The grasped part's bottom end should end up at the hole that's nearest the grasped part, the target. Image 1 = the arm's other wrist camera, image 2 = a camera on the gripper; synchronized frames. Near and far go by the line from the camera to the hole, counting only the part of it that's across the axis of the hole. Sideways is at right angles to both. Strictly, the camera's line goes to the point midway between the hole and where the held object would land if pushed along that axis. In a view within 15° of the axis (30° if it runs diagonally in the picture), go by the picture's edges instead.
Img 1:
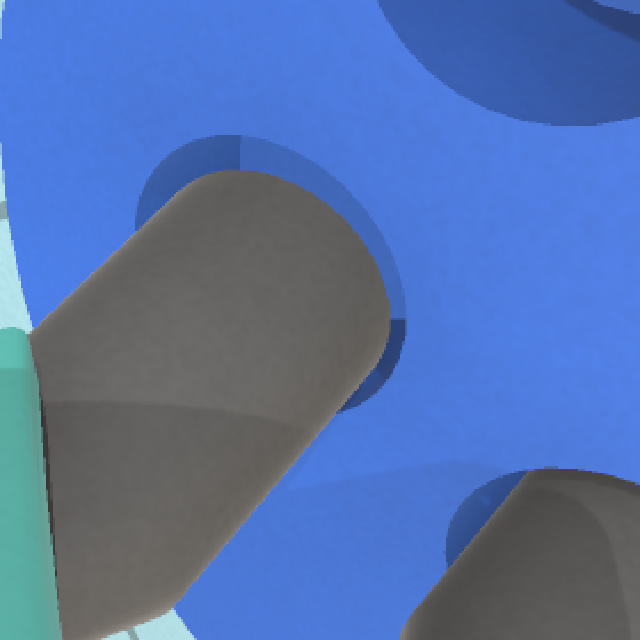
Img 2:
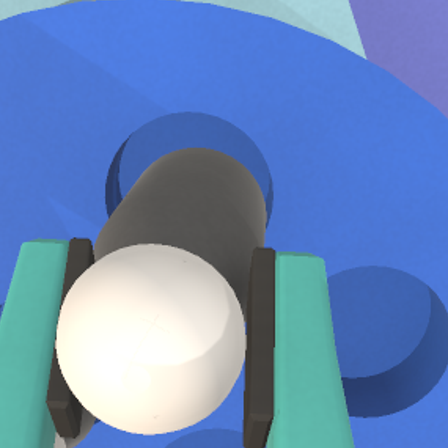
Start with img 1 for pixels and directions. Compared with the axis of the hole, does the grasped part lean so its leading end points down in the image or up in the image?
Up

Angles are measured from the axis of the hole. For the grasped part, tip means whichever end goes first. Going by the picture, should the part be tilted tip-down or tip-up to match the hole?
tip-down

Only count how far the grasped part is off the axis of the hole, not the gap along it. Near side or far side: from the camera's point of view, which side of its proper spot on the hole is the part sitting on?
Near side
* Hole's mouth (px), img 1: (260, 284)
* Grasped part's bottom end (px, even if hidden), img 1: (270, 285)
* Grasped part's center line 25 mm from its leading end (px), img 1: (71, 497)
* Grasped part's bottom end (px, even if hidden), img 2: (197, 215)
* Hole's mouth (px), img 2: (188, 197)
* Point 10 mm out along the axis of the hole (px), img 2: (184, 212)
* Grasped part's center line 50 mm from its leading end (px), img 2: (143, 360)
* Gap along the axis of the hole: 2 mm
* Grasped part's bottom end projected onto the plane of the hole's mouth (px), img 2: (197, 212)
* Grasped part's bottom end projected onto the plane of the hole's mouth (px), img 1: (283, 273)

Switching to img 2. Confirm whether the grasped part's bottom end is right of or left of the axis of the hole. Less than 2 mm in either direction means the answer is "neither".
neither
